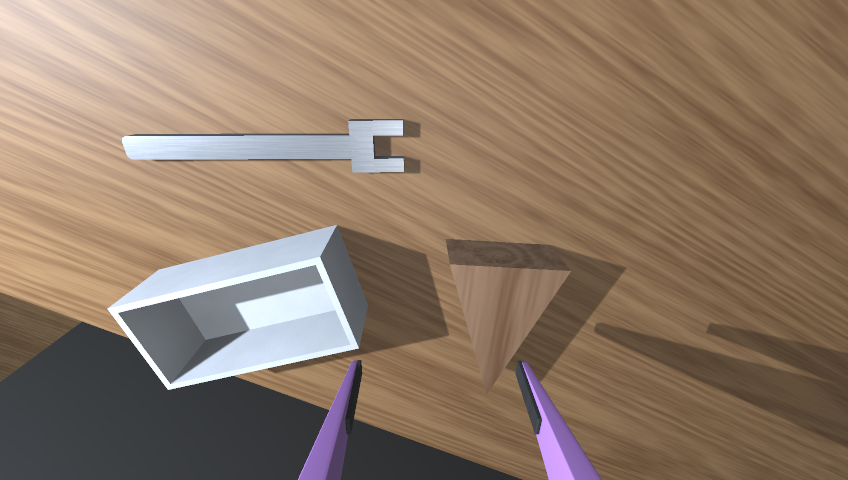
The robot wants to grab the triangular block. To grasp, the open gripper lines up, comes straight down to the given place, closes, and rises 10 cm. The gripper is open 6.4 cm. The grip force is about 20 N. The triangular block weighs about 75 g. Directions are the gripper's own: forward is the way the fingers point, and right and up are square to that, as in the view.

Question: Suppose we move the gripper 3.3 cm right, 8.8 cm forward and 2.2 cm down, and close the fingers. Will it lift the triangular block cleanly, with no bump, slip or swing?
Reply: No.
